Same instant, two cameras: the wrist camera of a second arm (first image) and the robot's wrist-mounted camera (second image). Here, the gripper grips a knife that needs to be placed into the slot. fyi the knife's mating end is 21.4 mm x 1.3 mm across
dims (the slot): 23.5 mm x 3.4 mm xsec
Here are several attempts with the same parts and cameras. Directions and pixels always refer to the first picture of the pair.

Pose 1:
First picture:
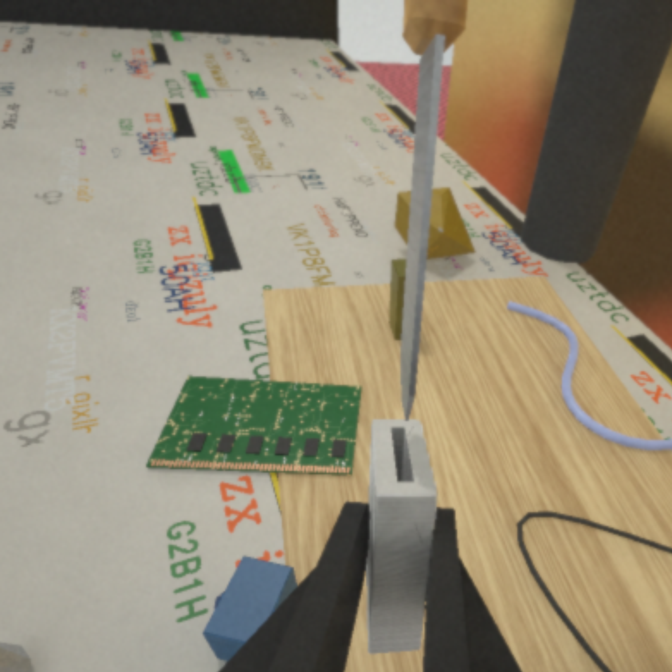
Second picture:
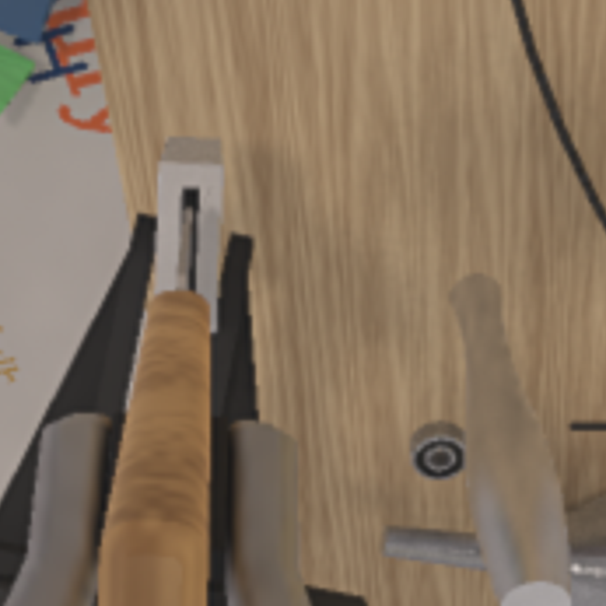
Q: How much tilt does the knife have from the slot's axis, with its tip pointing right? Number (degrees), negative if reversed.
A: 0
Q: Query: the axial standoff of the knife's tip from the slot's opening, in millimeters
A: 10.4 mm

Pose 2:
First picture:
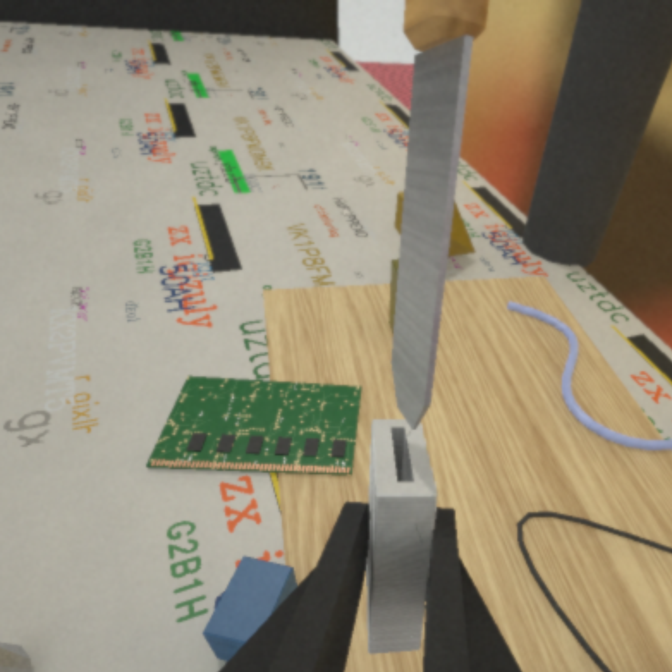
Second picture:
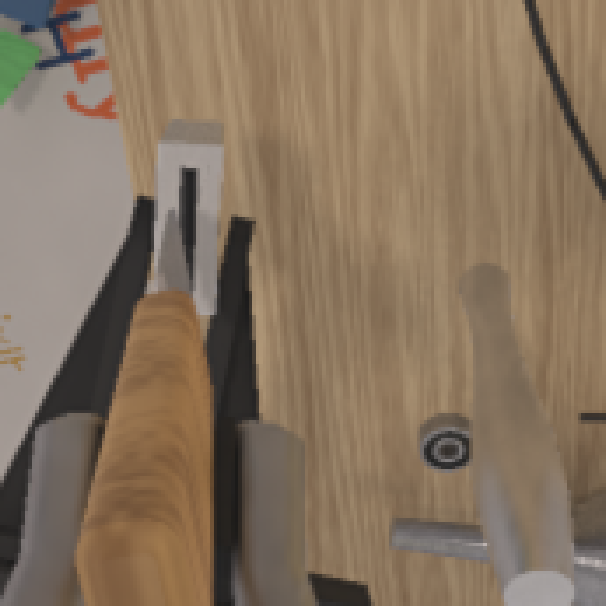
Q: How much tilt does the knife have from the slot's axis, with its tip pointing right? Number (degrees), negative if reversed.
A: -1
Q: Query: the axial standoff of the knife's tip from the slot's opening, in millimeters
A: 10.3 mm

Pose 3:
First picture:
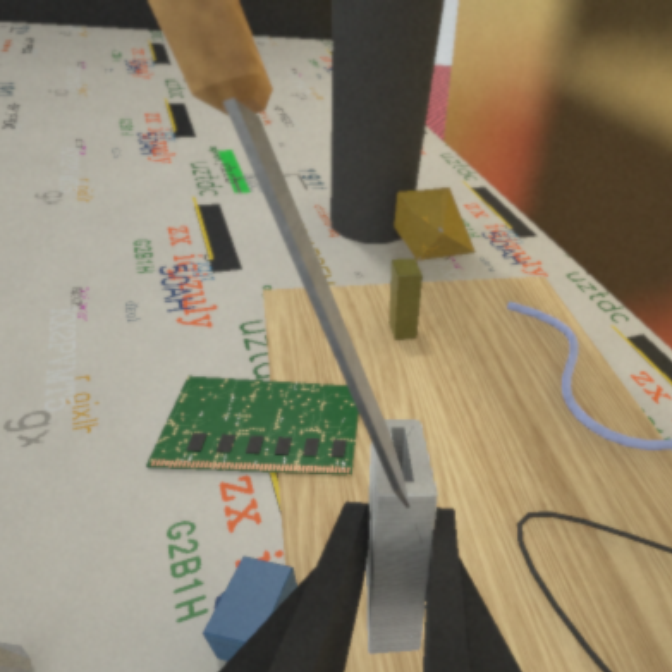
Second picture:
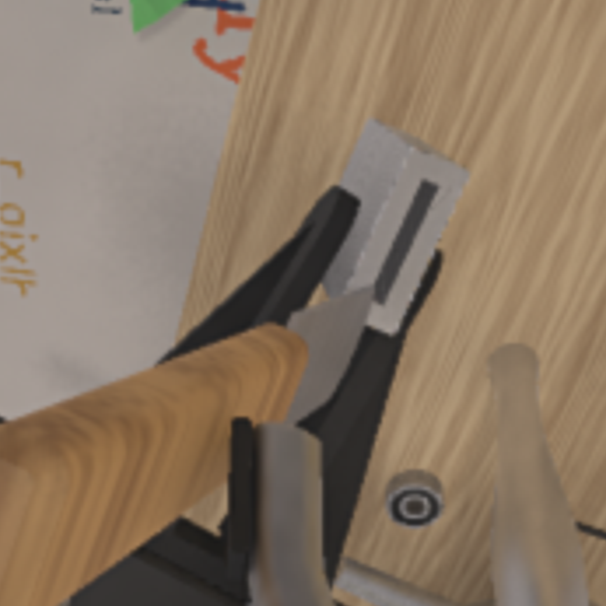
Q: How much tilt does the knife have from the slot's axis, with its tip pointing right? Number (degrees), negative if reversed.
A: 23
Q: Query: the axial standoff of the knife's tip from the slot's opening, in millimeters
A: 2.5 mm

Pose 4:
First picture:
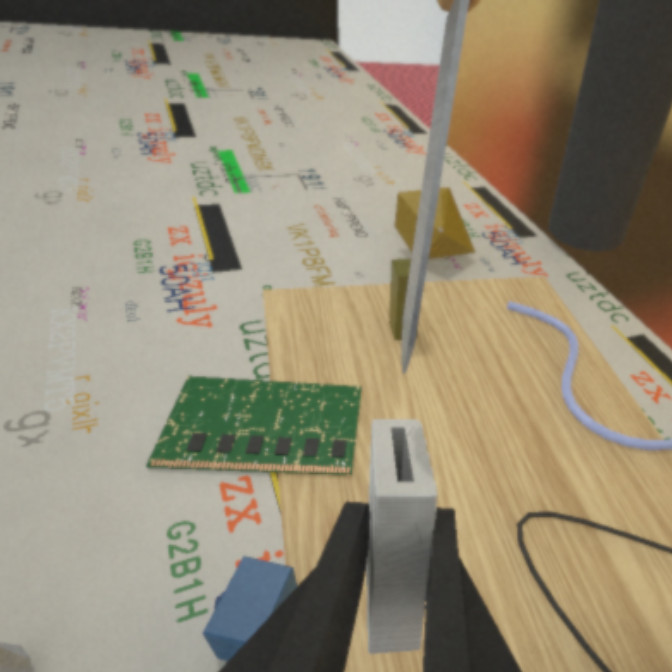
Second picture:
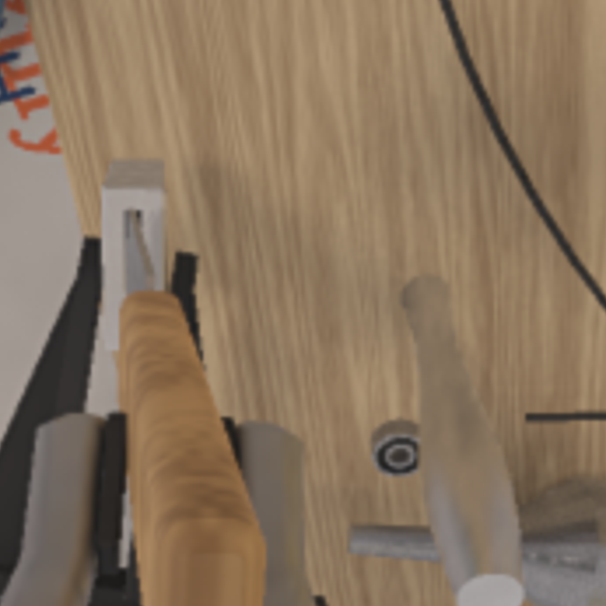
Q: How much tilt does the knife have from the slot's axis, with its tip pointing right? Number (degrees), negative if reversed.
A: -4
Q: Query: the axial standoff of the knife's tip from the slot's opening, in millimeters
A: 18.4 mm
